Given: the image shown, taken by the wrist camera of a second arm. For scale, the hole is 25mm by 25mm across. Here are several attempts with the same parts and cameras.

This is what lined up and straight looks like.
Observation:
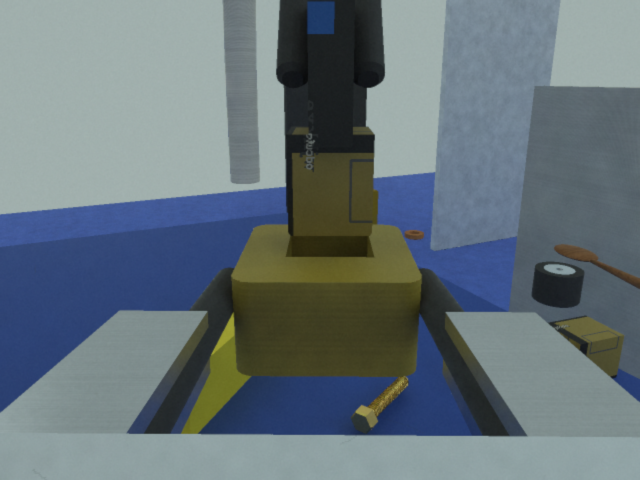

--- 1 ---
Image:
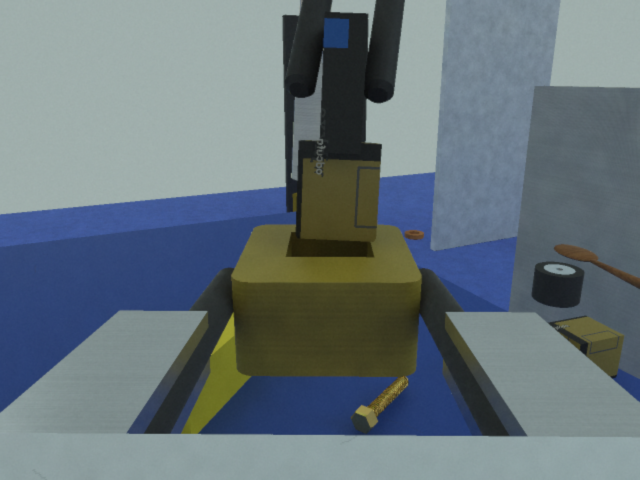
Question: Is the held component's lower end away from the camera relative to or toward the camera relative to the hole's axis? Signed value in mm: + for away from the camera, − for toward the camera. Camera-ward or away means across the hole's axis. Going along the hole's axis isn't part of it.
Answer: 5
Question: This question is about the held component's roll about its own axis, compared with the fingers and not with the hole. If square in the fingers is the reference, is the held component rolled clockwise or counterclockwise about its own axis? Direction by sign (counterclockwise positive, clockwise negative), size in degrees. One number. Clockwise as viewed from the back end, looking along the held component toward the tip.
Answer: 8
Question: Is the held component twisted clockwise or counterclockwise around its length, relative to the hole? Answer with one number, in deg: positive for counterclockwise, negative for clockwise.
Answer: -1
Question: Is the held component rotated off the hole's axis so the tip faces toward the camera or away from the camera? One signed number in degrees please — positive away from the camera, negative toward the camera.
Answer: -6
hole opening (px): (329, 243)
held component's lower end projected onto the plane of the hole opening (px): (335, 238)

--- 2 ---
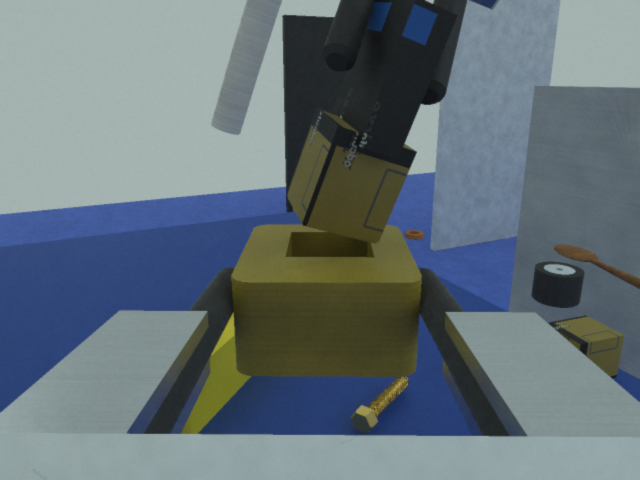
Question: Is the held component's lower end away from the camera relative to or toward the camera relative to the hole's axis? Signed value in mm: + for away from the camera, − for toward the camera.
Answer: -3
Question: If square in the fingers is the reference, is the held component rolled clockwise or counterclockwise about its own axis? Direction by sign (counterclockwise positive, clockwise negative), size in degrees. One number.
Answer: 16
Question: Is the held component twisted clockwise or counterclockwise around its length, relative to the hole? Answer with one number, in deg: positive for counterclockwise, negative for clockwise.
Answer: 16
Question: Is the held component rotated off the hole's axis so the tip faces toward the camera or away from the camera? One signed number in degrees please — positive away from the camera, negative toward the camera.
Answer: 2
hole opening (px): (329, 243)
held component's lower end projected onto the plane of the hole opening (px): (329, 246)

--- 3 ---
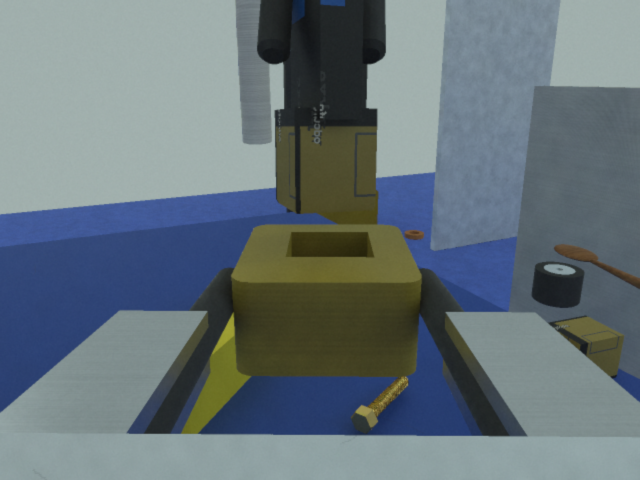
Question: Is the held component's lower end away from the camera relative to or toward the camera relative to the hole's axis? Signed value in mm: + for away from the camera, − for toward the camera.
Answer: 0
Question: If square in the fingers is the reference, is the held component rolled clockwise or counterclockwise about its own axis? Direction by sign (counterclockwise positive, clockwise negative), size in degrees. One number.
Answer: 20
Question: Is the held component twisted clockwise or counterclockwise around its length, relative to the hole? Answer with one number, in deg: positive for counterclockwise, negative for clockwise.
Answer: 18
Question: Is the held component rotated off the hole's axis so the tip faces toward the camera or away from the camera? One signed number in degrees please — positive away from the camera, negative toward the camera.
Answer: -5
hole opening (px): (329, 243)
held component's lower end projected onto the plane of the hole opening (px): (323, 243)

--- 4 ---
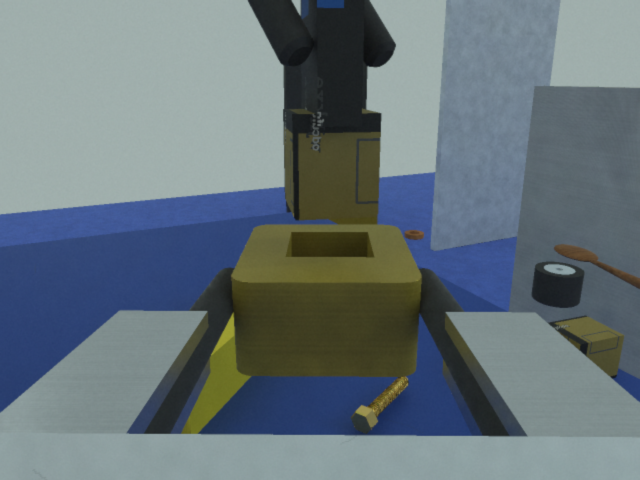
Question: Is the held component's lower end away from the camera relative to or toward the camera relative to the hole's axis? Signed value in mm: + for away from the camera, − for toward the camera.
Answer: -2
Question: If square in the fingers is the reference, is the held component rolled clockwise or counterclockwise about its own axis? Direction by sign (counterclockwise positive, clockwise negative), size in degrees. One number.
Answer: -31
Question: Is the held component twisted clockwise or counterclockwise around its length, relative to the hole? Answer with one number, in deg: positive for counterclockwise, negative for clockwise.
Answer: 10
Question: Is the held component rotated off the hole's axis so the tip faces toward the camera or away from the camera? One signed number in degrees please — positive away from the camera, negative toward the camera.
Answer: 0
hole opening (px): (329, 243)
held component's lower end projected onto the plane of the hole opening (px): (328, 245)

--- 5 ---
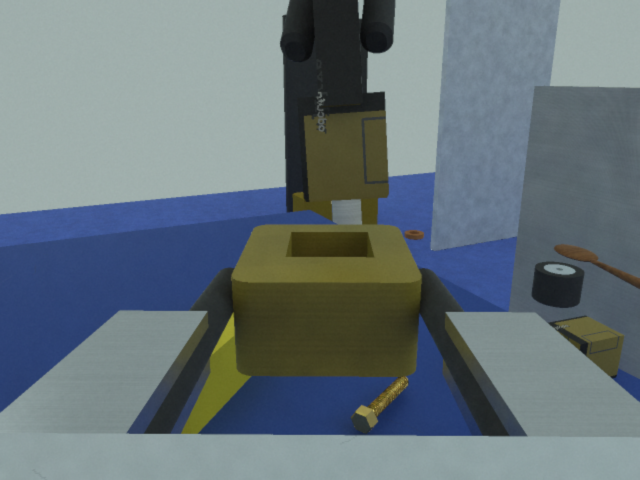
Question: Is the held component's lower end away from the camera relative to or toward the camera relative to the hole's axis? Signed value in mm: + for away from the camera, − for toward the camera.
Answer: 0
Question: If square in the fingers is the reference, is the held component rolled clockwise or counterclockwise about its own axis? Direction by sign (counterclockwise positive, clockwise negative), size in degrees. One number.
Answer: 9
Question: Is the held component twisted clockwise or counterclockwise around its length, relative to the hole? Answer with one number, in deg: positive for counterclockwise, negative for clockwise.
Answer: -4
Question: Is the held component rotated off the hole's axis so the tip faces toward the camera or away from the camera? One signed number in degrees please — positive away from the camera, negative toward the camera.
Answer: -9
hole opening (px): (329, 243)
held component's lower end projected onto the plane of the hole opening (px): (347, 243)

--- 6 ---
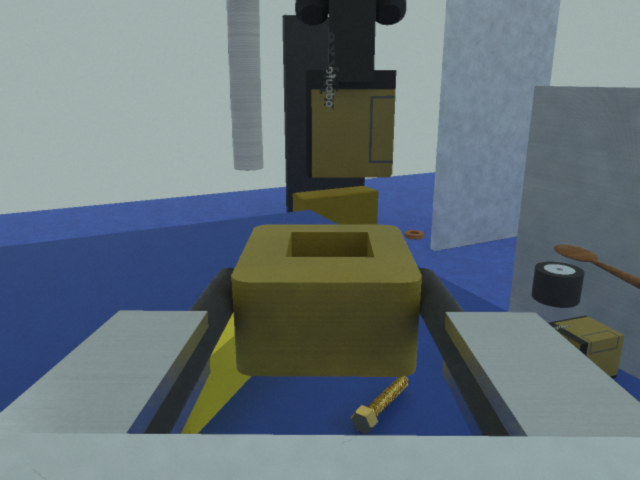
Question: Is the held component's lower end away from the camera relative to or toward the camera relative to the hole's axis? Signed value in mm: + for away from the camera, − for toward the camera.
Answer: 2
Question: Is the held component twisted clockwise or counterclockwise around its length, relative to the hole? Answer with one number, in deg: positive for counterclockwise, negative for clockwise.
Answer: 0
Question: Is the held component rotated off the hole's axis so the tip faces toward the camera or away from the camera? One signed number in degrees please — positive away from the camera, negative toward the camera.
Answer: 0
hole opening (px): (329, 243)
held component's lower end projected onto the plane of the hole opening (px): (346, 241)

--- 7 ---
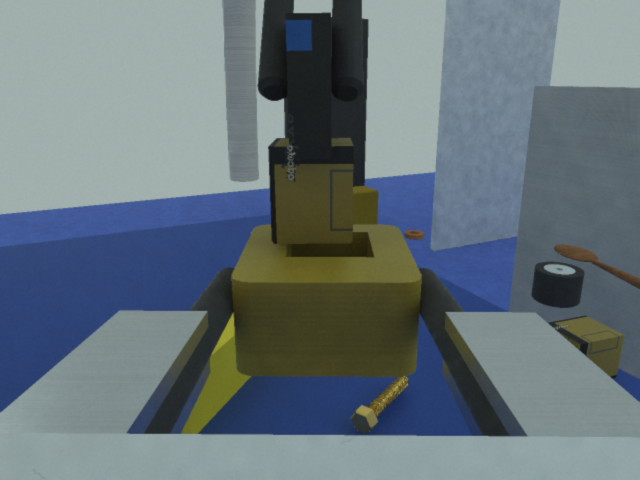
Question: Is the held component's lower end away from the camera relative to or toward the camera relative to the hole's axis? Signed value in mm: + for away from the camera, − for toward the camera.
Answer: 4
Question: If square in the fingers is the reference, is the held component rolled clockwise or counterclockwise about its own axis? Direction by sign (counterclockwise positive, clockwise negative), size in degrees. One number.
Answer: 0
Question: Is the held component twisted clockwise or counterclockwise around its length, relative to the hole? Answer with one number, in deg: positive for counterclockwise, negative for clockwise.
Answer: 0
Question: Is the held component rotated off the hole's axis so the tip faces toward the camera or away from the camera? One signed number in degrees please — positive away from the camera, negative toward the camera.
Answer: -1
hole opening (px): (329, 243)
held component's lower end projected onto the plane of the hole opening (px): (313, 239)
